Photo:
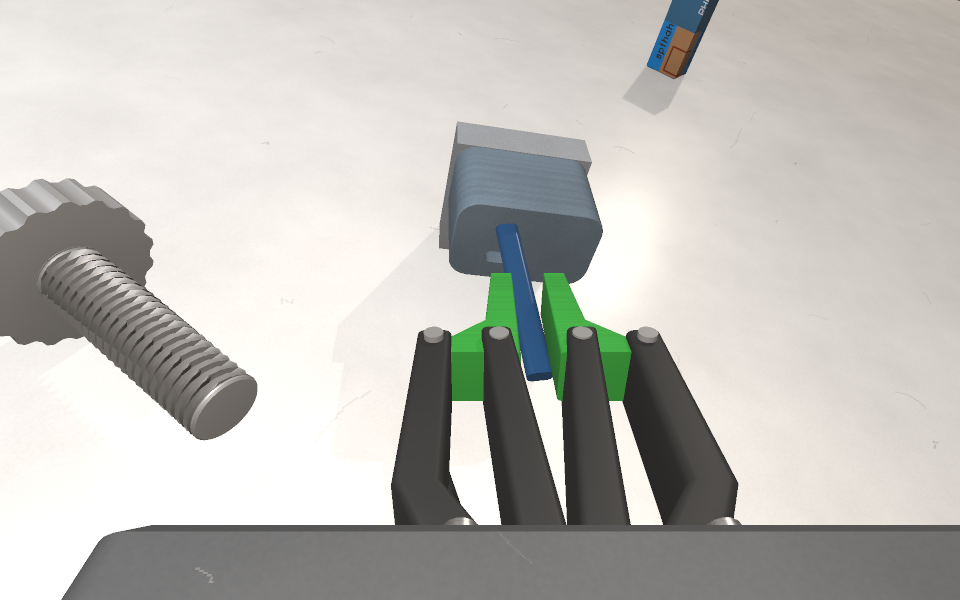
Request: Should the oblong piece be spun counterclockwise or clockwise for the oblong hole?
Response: Clockwise
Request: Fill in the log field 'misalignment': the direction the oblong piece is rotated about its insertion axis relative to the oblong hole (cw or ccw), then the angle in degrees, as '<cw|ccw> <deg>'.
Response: ccw 10
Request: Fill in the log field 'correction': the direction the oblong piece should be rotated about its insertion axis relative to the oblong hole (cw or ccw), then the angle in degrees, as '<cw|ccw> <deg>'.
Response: cw 10
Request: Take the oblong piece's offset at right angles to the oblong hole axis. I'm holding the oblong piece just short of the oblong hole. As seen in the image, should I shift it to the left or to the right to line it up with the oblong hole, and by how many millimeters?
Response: To the left, 4.4 mm
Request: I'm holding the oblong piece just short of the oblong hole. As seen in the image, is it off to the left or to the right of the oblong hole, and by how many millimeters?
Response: To the right, 4.4 mm
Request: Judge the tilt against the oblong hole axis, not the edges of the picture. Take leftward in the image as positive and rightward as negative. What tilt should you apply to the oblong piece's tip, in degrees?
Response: -4°
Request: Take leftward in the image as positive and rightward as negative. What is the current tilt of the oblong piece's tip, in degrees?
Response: 4°
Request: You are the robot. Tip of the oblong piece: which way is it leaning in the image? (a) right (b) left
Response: b
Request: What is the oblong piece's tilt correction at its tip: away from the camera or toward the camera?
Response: The tip needs 5° away from the camera.
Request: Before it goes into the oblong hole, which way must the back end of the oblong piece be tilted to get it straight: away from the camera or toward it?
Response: The back end must be tilted 5° toward the camera.
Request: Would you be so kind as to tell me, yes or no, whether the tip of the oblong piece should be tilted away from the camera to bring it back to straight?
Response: Yes
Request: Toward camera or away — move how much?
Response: 13.7 mm away from the camera.
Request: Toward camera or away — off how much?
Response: 13.7 mm toward the camera.
